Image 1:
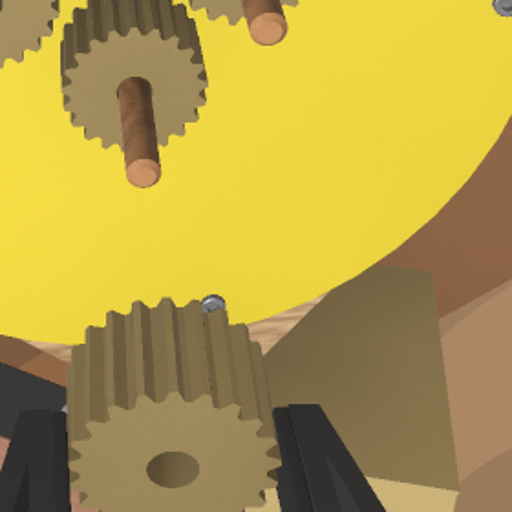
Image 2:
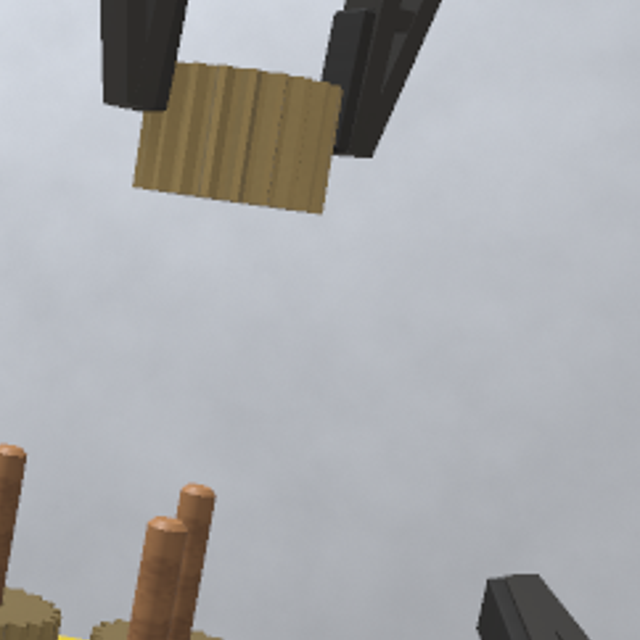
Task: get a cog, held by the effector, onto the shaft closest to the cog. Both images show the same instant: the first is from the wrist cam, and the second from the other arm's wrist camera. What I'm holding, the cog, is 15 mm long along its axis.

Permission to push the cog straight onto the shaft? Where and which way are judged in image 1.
Yes. It's lined up and straight, so guide it straight on.
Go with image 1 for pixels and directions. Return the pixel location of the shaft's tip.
(144, 176)
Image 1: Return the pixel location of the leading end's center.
(165, 372)
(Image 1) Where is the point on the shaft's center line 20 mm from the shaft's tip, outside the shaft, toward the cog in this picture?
(153, 263)
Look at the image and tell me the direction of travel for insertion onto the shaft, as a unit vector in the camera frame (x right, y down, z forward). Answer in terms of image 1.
[0.00, -0.56, 0.83]
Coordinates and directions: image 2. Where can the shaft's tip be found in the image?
(168, 519)
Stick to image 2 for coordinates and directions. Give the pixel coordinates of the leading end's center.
(226, 200)
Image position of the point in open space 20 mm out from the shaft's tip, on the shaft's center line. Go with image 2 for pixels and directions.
(196, 364)
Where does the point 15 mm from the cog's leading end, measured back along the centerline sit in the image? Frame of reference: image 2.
(245, 79)
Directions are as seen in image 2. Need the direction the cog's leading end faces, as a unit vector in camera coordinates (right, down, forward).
[-0.14, 0.99, 0.08]
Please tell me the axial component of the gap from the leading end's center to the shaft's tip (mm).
41 mm
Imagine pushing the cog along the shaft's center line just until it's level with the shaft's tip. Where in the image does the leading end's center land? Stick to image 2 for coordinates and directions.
(169, 520)
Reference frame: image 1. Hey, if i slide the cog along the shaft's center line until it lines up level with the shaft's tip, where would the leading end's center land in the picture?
(144, 177)
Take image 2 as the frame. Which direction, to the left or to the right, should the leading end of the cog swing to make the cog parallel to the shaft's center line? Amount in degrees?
Left, 1.3 deg
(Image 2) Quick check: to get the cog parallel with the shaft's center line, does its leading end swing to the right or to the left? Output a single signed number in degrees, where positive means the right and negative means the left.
-1.3
